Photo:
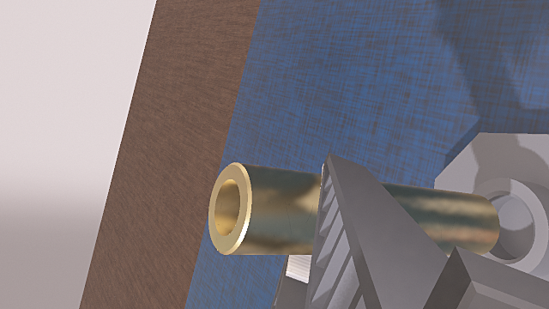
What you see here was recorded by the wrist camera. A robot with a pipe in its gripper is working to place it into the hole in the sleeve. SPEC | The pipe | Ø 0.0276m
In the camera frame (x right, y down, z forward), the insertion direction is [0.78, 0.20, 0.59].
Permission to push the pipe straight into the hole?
Yes. It's lined up and straight, so slide it straight in.
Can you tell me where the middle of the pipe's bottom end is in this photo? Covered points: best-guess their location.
(473, 224)
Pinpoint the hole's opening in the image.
(501, 226)
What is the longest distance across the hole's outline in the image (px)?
66 px
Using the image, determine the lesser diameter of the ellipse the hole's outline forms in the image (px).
55 px
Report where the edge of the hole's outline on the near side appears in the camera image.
(531, 228)
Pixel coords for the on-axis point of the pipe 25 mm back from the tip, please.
(438, 221)
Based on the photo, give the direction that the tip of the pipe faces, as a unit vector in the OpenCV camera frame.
[0.78, 0.21, 0.59]
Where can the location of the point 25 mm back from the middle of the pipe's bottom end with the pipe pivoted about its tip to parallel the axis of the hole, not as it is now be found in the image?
(438, 222)
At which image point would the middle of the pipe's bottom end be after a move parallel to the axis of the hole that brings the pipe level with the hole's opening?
(501, 226)
